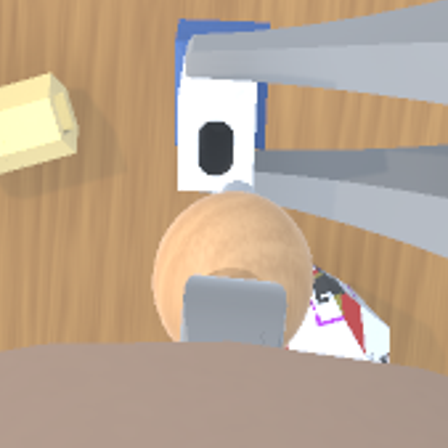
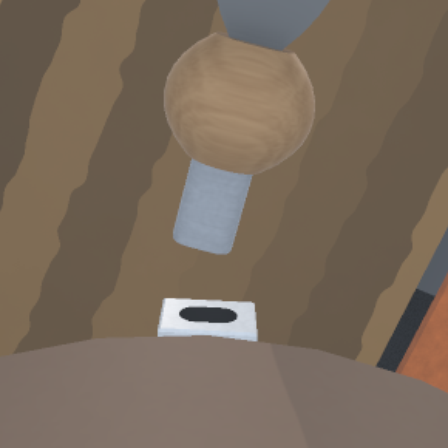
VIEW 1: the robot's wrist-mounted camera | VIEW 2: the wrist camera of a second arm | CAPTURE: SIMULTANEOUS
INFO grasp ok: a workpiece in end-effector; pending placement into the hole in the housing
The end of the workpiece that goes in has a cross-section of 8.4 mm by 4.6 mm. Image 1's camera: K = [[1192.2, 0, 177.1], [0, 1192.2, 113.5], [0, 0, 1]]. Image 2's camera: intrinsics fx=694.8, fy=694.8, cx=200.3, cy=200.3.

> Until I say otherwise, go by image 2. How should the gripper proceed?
Swing the workpiece's rear end 11.6 deg left, pivoting on its leading end. Roll it 3.0 deg counterclockwise, as seen from its rear end. Shift the workpiece 0.0015 m right and 0.0033 m away from the camera. Then guide it straight in.
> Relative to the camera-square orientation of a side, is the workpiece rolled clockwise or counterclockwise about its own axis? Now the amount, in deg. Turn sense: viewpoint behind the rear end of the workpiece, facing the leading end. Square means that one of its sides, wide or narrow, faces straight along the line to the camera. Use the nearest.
Counterclockwise, 0.8 deg
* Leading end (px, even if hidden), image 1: (236, 210)
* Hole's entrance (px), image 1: (215, 148)
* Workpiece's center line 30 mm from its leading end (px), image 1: (230, 321)
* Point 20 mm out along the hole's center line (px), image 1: (207, 233)
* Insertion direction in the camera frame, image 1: [0.08, -0.48, 0.87]
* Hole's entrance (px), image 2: (208, 314)
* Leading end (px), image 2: (201, 243)
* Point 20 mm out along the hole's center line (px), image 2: (214, 185)
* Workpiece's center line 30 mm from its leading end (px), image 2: (259, 28)
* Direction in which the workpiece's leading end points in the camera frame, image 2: [-0.24, 0.92, 0.32]
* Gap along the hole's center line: 0.0125 m
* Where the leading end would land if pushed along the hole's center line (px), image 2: (197, 324)
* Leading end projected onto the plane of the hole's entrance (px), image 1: (240, 158)
